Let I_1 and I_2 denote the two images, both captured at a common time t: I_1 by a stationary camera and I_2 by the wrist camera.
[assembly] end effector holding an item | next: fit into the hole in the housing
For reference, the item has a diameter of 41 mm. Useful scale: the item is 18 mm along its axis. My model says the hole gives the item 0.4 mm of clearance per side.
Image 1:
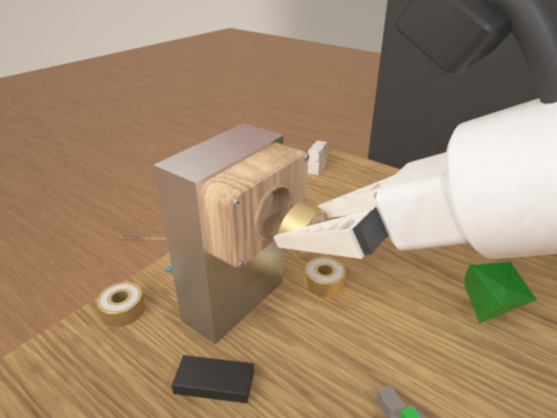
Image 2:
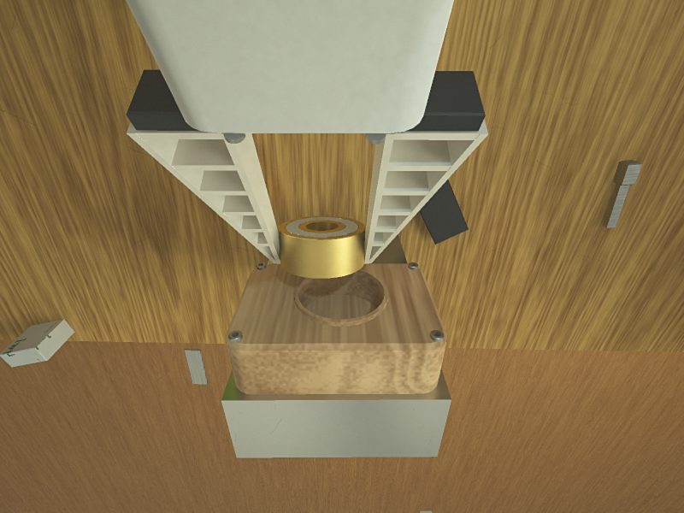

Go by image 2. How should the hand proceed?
Swing the item's tail end 10° toward the camera, pivoting on its leading end. Move the item 8.8 mm right and 10.3 mm toward the camera. Then slide it straight in.
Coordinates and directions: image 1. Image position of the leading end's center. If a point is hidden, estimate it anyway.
x=293, y=223
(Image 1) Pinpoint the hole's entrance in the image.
x=275, y=213
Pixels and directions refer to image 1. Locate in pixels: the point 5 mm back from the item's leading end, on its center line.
x=298, y=226
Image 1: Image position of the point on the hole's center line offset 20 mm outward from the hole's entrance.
x=296, y=222
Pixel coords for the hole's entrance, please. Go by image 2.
x=341, y=290
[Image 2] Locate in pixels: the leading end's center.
x=322, y=261
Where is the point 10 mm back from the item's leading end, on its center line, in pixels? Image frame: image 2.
x=322, y=242
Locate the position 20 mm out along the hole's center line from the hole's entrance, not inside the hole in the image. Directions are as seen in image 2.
x=341, y=254
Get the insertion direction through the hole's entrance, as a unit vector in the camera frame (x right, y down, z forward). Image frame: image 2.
[0.00, 0.86, 0.51]
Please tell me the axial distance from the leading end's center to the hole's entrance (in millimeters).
10.4
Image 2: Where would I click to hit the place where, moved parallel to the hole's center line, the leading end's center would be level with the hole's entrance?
x=323, y=278
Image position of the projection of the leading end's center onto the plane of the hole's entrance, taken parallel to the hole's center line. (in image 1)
x=282, y=218
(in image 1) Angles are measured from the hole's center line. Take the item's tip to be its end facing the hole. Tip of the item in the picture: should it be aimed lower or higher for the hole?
lower
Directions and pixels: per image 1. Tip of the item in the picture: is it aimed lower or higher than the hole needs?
higher
